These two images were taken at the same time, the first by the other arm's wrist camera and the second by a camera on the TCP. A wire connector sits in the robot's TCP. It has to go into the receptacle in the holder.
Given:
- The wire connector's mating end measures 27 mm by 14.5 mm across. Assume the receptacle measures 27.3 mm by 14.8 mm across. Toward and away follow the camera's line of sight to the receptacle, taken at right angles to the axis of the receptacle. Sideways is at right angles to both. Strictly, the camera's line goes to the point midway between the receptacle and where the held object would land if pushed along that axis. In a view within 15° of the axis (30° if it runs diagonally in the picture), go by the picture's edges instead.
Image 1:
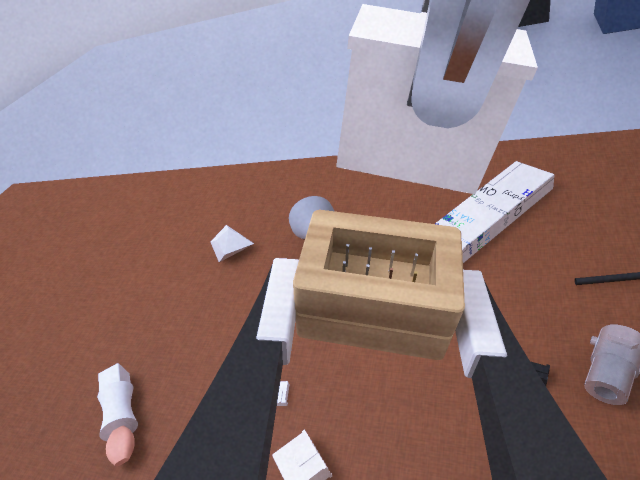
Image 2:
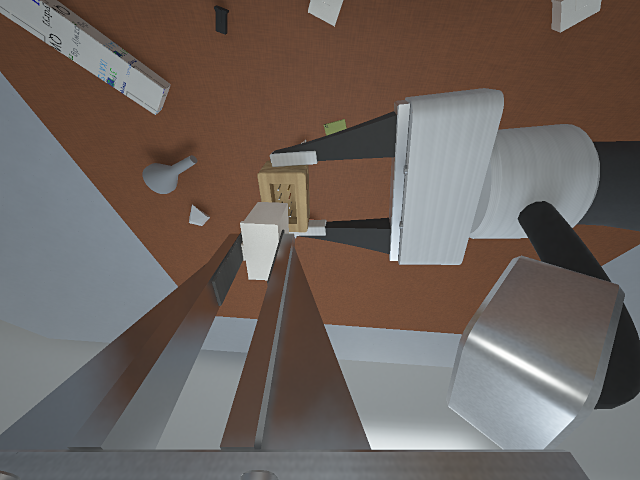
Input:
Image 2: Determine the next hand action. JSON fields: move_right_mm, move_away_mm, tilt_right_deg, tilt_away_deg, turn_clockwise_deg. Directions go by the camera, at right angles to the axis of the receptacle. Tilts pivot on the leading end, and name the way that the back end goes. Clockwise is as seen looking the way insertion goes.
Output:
{"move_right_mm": 0.9, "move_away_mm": 2.0, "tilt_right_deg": 3, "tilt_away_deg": 4, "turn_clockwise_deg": -1}

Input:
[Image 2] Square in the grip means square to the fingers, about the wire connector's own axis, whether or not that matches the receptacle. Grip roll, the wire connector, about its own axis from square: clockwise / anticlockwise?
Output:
clockwise
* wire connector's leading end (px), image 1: [407, 160]
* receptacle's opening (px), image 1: [381, 254]
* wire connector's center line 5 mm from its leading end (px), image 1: [413, 139]
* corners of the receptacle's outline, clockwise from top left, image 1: [333, 227], [436, 240], [435, 285], [323, 269]
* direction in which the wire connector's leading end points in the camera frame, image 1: [-0.08, 0.69, 0.72]
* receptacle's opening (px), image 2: [284, 204]
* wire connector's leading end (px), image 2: [274, 226]
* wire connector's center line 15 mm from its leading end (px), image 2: [267, 241]
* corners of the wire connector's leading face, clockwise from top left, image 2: [258, 201], [287, 202], [289, 249], [263, 248]
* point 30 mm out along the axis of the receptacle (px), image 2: [275, 231]
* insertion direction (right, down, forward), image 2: [0.03, -0.57, 0.82]
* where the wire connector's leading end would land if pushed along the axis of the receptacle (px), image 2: [283, 201]
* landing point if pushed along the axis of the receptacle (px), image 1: [390, 255]
